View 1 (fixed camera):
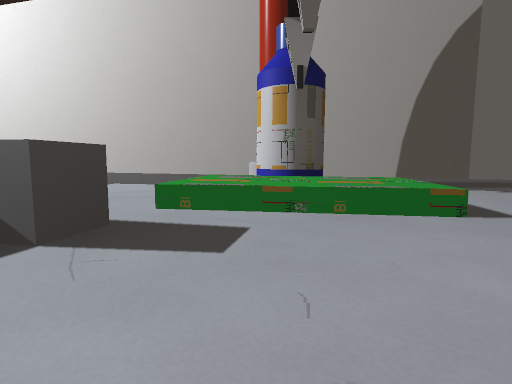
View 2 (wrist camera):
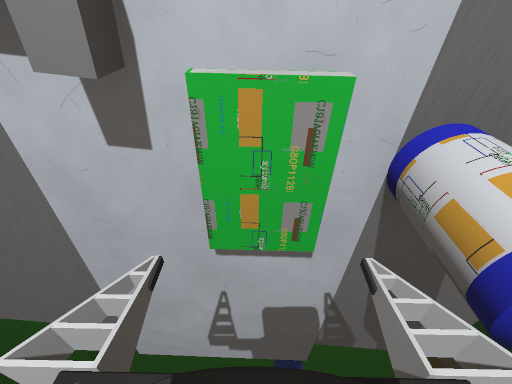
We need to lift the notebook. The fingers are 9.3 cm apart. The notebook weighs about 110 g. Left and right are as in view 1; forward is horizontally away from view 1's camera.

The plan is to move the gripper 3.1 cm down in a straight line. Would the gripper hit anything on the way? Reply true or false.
false
